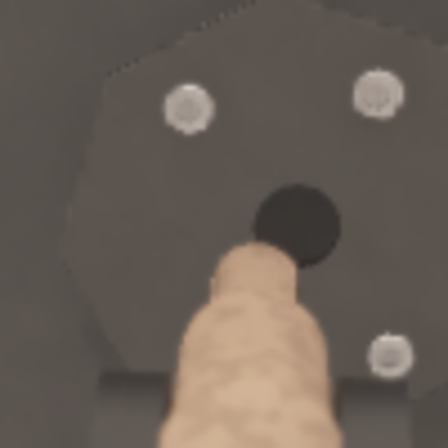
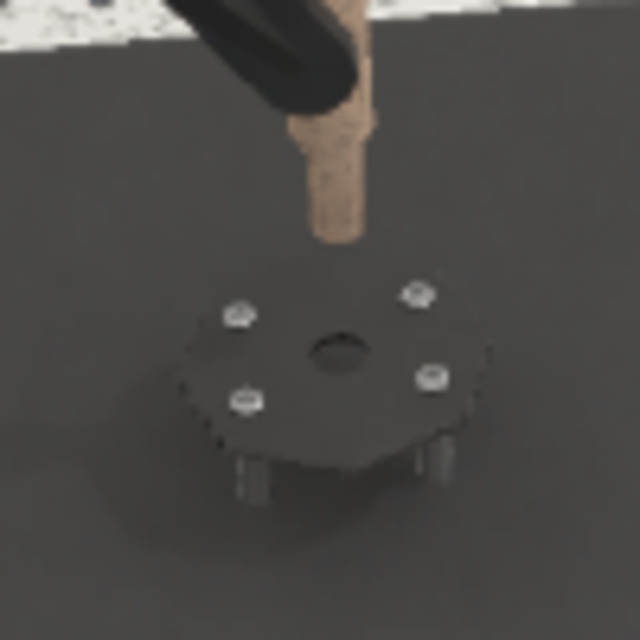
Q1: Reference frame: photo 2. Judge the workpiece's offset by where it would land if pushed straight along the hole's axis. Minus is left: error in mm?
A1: 1 mm
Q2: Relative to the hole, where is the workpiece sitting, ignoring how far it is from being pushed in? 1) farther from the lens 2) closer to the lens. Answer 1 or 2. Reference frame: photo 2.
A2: 1
